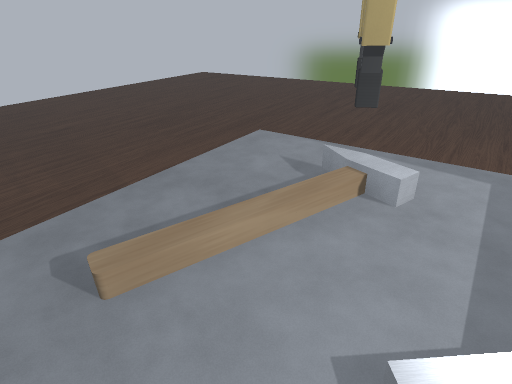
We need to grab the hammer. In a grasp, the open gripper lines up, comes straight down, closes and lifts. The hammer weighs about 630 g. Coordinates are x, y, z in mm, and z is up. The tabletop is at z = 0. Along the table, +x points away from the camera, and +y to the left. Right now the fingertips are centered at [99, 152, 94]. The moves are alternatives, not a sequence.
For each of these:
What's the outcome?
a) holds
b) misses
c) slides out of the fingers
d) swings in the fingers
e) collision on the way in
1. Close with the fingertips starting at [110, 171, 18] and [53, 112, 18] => a
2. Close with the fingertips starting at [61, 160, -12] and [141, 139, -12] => e
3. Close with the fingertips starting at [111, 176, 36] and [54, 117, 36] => b
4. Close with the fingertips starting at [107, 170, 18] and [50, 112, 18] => a
